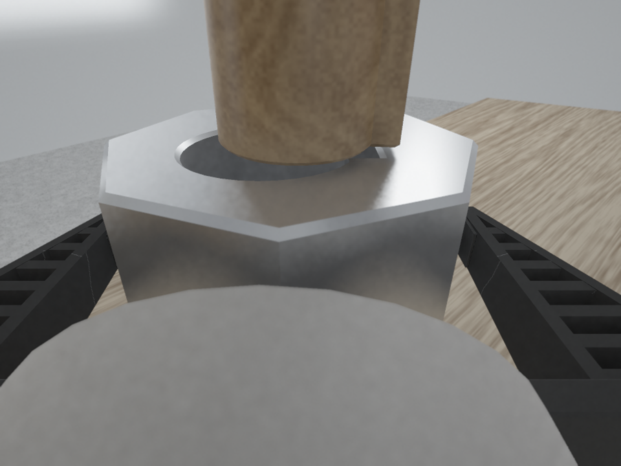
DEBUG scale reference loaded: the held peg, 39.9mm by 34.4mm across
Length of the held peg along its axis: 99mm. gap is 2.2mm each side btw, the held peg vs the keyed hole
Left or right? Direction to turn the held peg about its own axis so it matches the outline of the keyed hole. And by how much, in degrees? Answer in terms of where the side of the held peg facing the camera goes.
Right, 4 deg
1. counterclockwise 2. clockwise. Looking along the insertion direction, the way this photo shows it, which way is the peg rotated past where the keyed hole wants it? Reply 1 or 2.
2
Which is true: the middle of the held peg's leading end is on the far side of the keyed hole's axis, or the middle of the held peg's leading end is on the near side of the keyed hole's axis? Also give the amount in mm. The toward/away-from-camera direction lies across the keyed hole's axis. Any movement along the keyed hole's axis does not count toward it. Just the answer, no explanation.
Far side, 0.3 mm
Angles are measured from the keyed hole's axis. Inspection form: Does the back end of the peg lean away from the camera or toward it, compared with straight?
The back end leans 2° toward the camera.
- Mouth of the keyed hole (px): (267,146)
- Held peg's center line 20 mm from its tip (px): (295,40)
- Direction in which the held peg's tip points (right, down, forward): [-0.01, 0.85, 0.53]
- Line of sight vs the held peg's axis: 72 deg
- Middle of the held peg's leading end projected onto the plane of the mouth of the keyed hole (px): (296,145)
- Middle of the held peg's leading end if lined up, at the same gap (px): (267,139)
